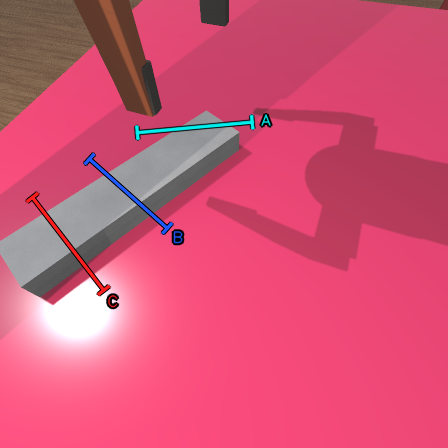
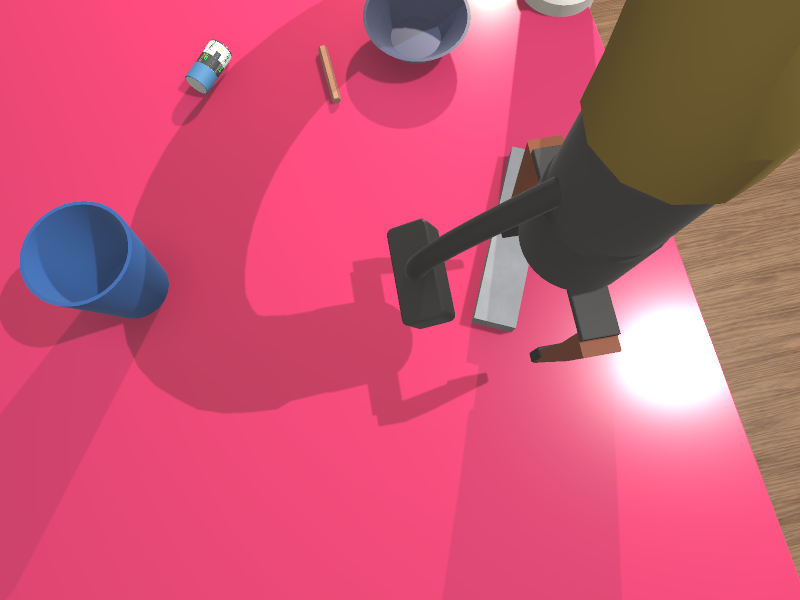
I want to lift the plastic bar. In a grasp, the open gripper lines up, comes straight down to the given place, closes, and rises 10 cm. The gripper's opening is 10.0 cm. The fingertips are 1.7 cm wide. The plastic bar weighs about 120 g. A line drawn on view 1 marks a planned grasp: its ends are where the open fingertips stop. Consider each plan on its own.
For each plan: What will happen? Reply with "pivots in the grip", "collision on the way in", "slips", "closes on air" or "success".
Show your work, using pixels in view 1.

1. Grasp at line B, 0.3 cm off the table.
Open fingertips: [89, 159] and [167, 228]
Way in: clear.
The fingers overlap it by 1.6 cm from their tips.
Width at the pads: 3.8 cm
Once gripped, the pads press on it head-on.
Weight: about 120 g
Center of mass: [135, 190], 0.4 cm horizontally from the middle of where it's gripped
The pads can hold that.
Answer: success

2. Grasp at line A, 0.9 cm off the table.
Open fingertips: [137, 132] and [252, 122]
Way in: clear.
The fingers overlap it by 1.0 cm from their tips.
They meet a corner or a slope.
That's too steep for friction to hold.
Answer: slips
